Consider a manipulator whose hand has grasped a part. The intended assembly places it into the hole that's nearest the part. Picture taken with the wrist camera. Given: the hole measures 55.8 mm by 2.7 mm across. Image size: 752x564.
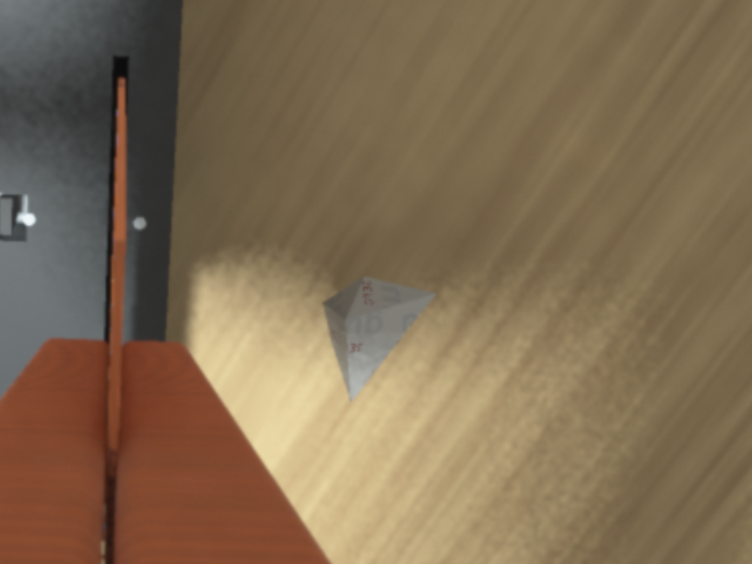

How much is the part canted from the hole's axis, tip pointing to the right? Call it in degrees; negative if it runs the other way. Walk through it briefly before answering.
Tip at (116, 252)
50 mm back along its center line: (113, 377)
If it were straight, that would be at (110, 378)
The difference has a component of 2.5 px to the right
At about 8.62 px/mm, that's 2.5 / 8.62 = 0.3 mm
Its rear end leans asin(0.3 / 50) = 0° that way
Answer: 0
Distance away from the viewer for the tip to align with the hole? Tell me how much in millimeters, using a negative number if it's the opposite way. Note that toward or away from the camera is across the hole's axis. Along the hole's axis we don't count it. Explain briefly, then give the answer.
Tip at (116, 252), hole at (115, 221)
Gap along the axis ≈ 18.0 mm
Pushed straight in, it lands at (117, 221)
Its miss has a component of 0.3 px toward the viewer
Scale that way ≈ 5.68 px/mm
Offset = 0.3 / 5.68 = 0.1 mm
Answer: 0.1
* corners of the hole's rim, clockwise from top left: (112, 55), (129, 56), (117, 373), (102, 372)
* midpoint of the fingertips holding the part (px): (113, 408)
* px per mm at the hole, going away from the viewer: 5.7
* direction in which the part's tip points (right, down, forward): [-0.01, -0.33, 0.94]
